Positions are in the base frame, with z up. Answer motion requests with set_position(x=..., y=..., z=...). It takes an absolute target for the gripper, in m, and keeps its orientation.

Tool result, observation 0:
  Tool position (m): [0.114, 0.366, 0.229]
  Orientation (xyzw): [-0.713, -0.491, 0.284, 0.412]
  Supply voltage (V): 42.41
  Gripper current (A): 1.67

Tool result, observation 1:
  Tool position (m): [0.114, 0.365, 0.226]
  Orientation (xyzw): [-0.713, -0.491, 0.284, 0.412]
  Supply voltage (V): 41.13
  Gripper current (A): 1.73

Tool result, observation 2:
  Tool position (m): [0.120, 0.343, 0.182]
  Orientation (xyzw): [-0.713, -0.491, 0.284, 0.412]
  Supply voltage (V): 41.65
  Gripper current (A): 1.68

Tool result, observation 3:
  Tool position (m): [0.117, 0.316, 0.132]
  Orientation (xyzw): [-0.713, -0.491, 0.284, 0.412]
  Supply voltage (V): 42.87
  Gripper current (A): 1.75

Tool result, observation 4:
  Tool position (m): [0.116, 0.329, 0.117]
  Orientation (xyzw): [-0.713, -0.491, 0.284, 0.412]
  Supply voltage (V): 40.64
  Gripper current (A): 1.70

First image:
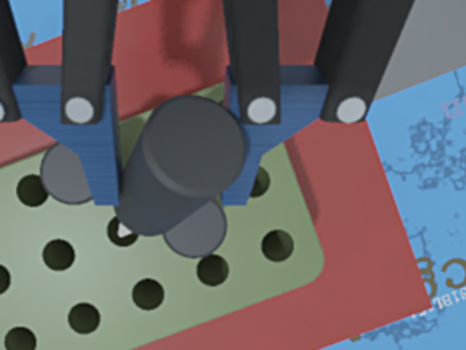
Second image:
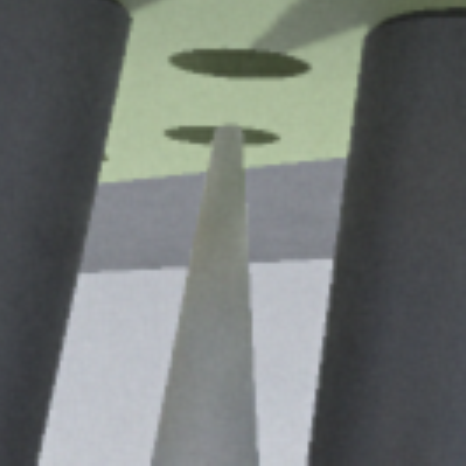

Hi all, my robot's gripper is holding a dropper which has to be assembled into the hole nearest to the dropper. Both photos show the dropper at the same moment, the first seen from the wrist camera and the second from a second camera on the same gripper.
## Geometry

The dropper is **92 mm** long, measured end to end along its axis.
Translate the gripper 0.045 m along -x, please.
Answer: set_position(x=0.071, y=0.329, z=0.117)

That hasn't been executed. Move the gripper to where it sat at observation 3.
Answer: set_position(x=0.117, y=0.316, z=0.132)
